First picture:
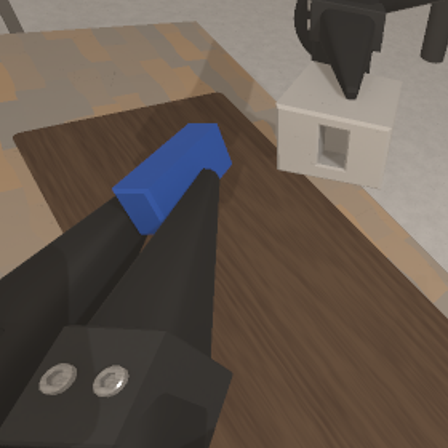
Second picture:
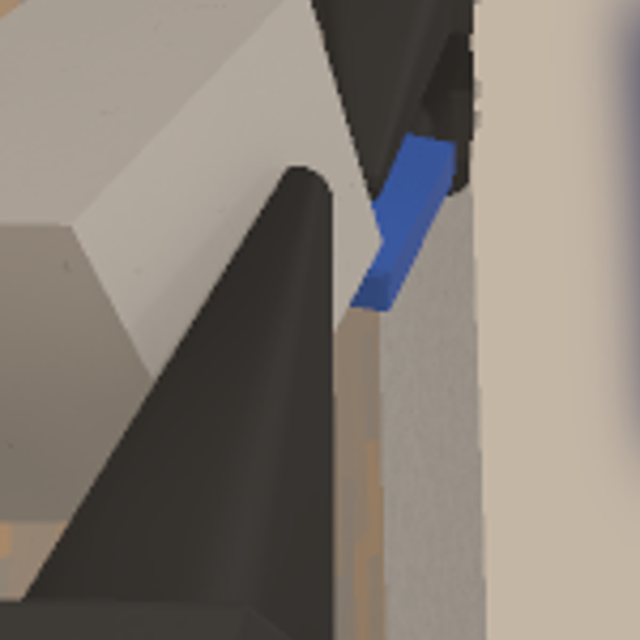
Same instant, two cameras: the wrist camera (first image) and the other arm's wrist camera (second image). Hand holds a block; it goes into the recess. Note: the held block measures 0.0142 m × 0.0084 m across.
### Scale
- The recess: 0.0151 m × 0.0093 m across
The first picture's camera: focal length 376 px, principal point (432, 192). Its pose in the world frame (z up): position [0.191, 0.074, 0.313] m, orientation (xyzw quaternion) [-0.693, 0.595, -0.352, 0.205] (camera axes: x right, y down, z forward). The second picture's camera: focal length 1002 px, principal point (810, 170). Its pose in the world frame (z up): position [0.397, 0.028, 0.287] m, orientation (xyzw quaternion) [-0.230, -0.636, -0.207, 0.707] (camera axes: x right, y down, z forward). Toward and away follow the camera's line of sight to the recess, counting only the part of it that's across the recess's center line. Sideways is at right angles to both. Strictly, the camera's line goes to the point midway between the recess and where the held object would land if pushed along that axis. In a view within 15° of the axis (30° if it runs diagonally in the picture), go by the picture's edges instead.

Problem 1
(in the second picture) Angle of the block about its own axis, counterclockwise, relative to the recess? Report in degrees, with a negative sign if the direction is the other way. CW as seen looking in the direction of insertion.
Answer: 13
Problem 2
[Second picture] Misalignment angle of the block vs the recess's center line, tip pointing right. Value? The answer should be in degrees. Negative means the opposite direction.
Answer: 0
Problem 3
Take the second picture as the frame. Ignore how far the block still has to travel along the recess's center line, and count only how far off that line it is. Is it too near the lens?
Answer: No
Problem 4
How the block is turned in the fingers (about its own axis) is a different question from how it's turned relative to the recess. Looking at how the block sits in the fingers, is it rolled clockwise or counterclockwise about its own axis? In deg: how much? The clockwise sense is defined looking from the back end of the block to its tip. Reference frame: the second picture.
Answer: 3 degrees counterclockwise
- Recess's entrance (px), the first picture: (331, 148)
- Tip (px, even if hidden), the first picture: (212, 143)
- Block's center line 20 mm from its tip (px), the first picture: (176, 180)
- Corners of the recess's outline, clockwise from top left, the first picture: (318, 126), (347, 132), (343, 170), (316, 164)
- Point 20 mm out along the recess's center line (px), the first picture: (316, 183)
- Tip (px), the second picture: (336, 287)
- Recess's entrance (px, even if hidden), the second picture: (250, 115)
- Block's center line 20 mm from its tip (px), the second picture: (384, 202)
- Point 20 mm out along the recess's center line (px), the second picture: (317, 34)
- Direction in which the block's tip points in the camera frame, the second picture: [0.00, 0.59, -0.81]
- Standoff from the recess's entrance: 7.8 mm
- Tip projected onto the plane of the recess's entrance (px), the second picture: (315, 325)
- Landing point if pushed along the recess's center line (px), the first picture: (224, 131)
